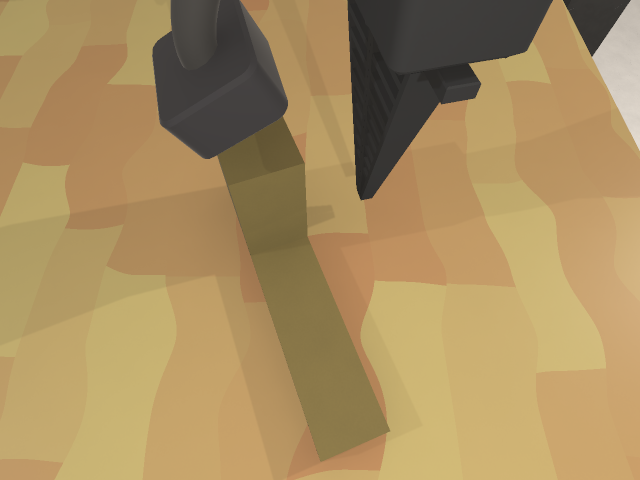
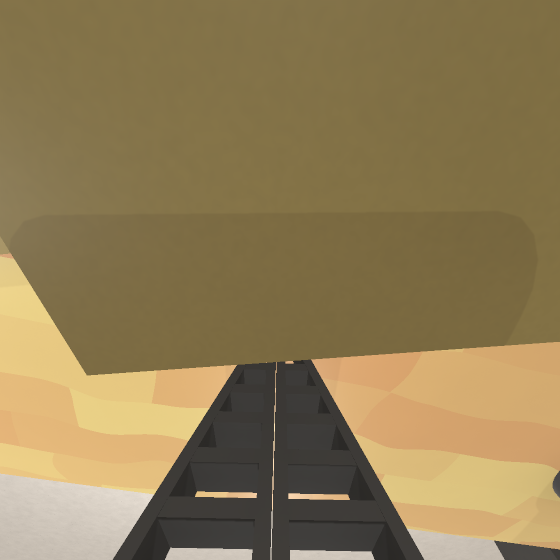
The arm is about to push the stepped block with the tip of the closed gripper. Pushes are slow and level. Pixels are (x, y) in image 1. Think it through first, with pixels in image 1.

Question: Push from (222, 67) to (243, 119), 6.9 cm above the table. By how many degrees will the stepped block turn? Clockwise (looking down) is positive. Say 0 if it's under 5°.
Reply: Center of mass: (270, 213)
The line of the push goes through the center of mass.
That leaves almost no lever to turn it.
Answer: 0
